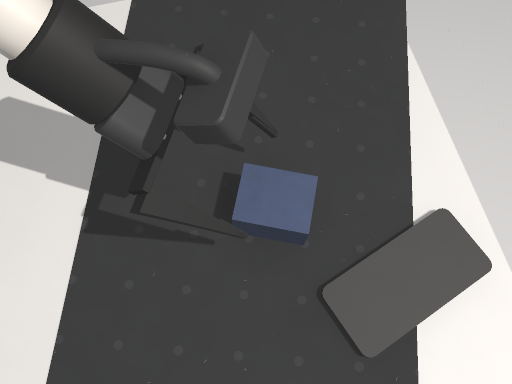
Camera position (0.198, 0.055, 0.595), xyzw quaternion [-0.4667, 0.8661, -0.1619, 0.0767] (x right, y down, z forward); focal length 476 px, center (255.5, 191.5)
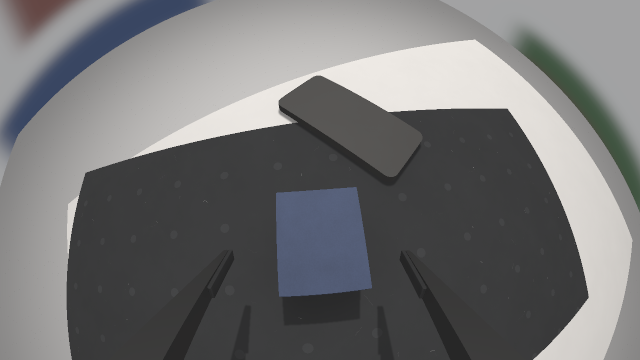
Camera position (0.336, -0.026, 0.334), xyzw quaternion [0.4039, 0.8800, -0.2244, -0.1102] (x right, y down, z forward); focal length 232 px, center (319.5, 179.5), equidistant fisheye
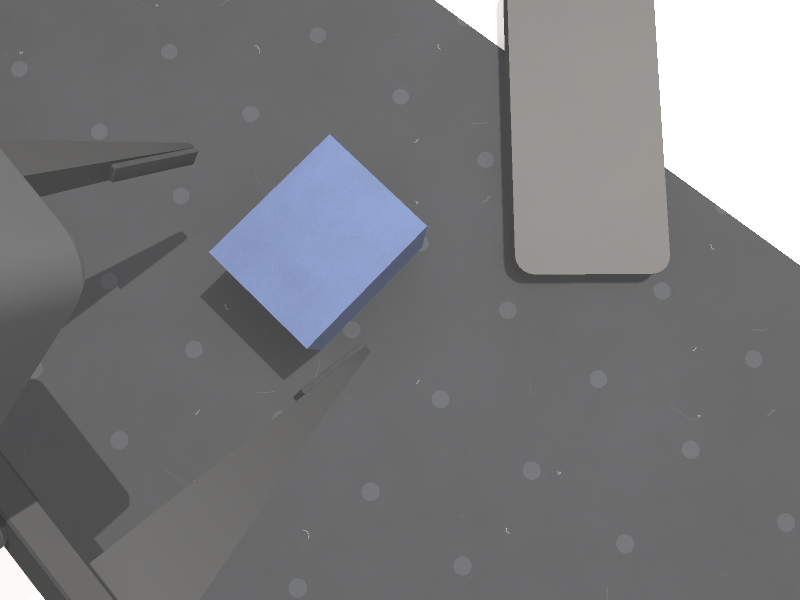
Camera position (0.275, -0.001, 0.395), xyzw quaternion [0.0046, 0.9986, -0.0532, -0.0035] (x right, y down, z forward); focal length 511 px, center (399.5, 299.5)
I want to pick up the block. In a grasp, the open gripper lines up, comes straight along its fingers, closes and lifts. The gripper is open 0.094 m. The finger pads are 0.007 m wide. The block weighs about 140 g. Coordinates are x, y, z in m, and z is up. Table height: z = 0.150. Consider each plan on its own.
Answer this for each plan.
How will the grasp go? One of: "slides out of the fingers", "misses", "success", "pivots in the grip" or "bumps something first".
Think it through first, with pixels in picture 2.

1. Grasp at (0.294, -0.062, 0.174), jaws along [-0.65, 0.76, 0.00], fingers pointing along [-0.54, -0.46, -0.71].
Open fingertips: (253, 218) and (380, 218)
Their height above the table: 0.024 m
Way in: clear.
The fingers overlap it by 0.028 m from their tips.
Width at the pads: 0.058 m
Once gripped, the pads press on it about 5° from head-on.
Weight: about 140 g
Center of mass: (320, 246)
The pads can hold that.
Answer: success

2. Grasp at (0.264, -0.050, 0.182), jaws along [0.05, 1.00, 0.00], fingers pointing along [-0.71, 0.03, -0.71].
Open fingertips: (309, 160) and (406, 238)
Their height above the table: 0.032 m
Way in: clear.
The fingers overlap it by 0.016 m from their tips.
They meet a corner or a slope.
That's too steep for friction to hold.
Answer: slides out of the fingers

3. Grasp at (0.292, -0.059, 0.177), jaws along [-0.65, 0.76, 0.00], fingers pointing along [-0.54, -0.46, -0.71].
Open fingertips: (257, 217) and (385, 217)
Their height above the table: 0.027 m
Way in: clear.
The fingers overlap it by 0.024 m from their tips.
Width at the pads: 0.057 m
Once gripped, the pads press on it about 5° from head-on.
Weight: about 140 g
Center of mass: (320, 246)
The pads can hold that.
Answer: success
